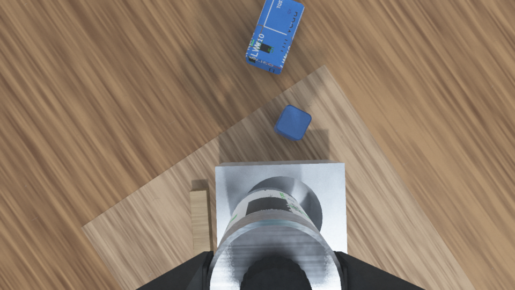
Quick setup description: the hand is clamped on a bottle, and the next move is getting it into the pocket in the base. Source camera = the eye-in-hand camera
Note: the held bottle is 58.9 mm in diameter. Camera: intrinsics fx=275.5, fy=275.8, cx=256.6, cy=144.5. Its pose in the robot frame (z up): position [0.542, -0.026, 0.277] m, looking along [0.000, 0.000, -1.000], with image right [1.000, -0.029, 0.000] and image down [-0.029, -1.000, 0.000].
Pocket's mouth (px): (281, 217)
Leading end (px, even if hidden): (268, 223)
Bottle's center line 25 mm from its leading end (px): (269, 232)
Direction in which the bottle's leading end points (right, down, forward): [0.01, 0.02, 1.00]
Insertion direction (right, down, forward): [0.00, 0.00, 1.00]

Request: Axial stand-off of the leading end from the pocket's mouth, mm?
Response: Unclear at this size: about 0 to 22 mm. A closer look would help.
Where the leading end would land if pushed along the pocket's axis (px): (268, 222)

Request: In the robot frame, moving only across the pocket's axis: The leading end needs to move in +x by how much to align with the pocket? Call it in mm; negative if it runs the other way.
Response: 10.7

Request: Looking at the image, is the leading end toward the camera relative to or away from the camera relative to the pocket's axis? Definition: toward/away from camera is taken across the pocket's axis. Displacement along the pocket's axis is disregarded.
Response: Away

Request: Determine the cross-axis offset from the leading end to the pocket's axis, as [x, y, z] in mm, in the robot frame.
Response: [10.7, 3.9, 0.0]

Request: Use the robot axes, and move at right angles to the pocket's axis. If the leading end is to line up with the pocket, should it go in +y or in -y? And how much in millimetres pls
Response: +y, 3.9 mm

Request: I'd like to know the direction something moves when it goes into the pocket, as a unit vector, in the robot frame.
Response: [0.00, 0.00, -1.00]

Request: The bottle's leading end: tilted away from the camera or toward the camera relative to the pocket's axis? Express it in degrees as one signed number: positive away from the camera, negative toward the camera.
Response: 1

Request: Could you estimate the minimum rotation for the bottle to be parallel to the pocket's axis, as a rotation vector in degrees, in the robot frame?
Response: [1, 1, 0]
